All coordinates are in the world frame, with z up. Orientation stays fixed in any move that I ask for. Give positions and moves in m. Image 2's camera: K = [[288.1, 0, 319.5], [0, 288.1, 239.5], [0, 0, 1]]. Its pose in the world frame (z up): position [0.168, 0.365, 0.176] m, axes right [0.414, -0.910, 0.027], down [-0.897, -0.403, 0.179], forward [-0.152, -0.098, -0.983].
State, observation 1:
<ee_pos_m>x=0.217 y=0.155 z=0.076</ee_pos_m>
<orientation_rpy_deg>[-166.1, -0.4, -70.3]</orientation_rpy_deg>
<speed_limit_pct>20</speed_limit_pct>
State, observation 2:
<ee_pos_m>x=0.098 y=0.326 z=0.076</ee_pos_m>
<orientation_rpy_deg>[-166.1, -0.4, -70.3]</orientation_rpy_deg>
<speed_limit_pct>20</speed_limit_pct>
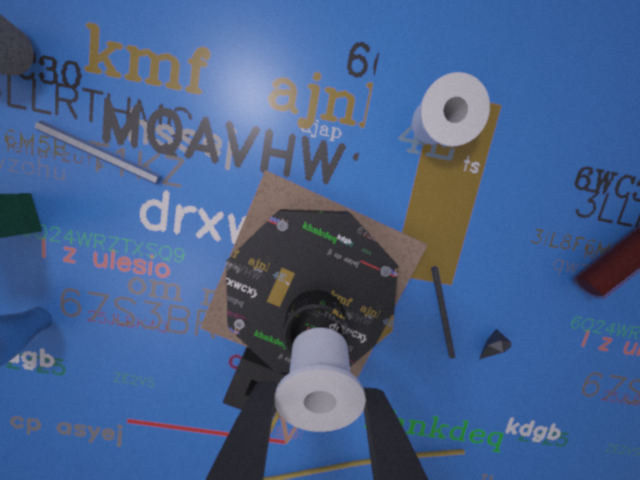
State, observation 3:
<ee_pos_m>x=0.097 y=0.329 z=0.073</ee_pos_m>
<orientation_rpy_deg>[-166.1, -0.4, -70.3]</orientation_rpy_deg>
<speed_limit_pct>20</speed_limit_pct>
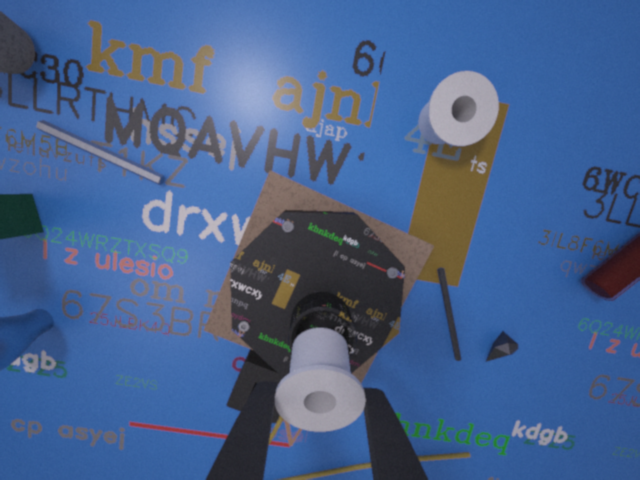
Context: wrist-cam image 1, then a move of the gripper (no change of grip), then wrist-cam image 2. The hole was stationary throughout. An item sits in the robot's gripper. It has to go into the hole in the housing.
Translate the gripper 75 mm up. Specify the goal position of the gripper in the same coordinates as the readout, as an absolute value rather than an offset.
x=0.097 y=0.329 z=0.148
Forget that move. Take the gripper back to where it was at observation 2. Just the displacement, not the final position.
x=0.001 y=-0.003 z=0.003
